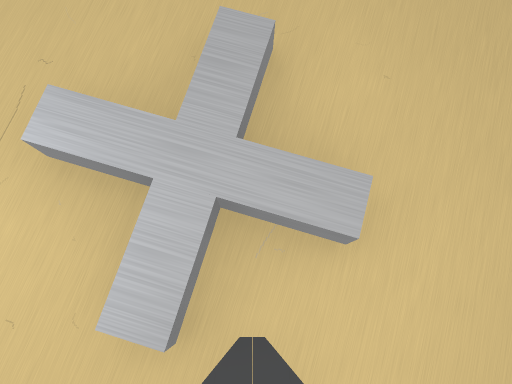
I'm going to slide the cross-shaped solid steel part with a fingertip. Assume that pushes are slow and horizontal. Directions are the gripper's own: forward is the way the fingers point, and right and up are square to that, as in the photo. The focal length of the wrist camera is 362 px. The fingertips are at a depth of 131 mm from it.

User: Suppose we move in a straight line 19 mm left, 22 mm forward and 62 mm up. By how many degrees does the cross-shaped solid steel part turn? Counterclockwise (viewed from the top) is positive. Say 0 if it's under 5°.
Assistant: 0

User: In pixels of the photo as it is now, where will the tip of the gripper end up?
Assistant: [205, 179]

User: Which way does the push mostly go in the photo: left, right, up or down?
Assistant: up

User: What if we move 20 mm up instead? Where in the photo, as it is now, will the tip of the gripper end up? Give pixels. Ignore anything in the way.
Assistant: [251, 298]

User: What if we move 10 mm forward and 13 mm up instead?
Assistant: [251, 307]
